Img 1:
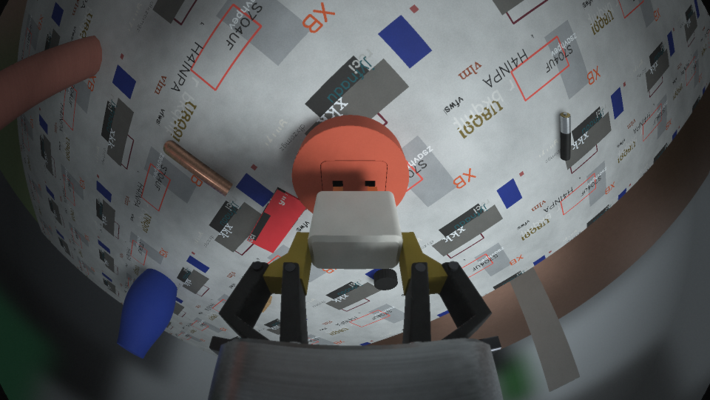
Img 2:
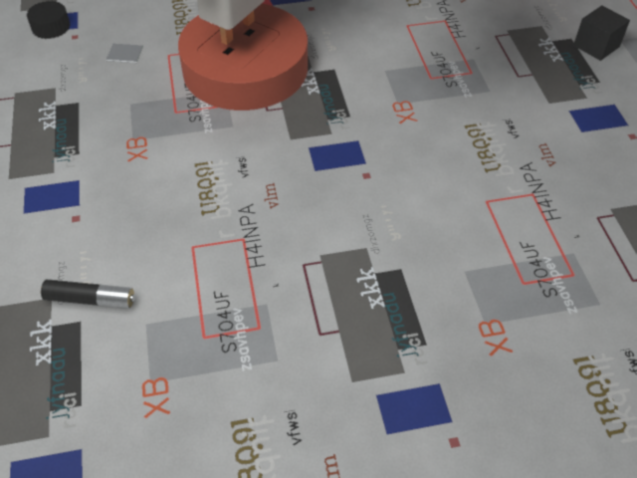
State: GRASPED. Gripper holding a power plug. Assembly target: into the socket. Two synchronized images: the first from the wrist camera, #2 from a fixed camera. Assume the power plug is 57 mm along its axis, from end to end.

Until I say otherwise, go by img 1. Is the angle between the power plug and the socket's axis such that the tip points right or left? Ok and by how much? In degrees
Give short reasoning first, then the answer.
Tip at (355, 188)
50 mm back along its center line: (355, 246)
If it were straight, that would be at (355, 246)
The difference has a component of 0.0 px left
At about 2.01 px/mm, that's 0.0 / 2.01 = 0.0 mm
Its rear end leans asin(0.0 / 50) = 0° that way
=> 0°
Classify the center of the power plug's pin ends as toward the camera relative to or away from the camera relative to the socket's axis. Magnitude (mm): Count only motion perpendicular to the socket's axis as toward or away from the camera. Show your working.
Img 1: tip at (355, 188), socket at (353, 183)
Img 2: tip at (238, 32), socket at (239, 41)
Let g be the gap along the axis, d the offset away from img 1's camera, and s the offset to the right in img 1
s ≈ 0.9 mm
In img 1 it looks 3.5 mm out along the axis: 0.55 g + 0.84 d = 3.5
In img 2 it looks 5.5 mm out along the axis: 0.8 g + 0.39 d - 0.46 s = 5.5
Solving: g = 7.9 mm, d = -1.0 mm
=> 1.0 mm toward
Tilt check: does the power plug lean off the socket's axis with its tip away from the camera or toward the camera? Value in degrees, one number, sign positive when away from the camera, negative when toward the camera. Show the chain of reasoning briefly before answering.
If it were straight, the power plug would be seen about 34° from end-on
It's seen about 34° from end-on
Its rear end leans 34 - 34 = 0°
=> 0
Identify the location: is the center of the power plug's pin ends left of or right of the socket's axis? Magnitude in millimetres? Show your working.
Tip at (355, 188), socket at (353, 183)
Gap along the axis ≈ 7.8 mm
Pushed straight in, it lands at (355, 182)
Its miss has a component of 1.3 px right
Scale that way ≈ 1.47 px/mm
Offset = 1.3 / 1.47 = 0.9 mm
=> 0.9 mm right
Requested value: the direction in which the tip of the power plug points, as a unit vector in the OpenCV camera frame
[0.00, -0.60, 0.80]
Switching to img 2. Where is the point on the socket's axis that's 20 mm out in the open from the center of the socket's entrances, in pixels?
(236, 14)
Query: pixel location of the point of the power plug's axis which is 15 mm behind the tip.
(236, 11)
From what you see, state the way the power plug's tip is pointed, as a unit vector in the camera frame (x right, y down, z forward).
[0.00, 0.62, 0.79]
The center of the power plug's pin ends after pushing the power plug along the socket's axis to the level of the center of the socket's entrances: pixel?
(239, 42)
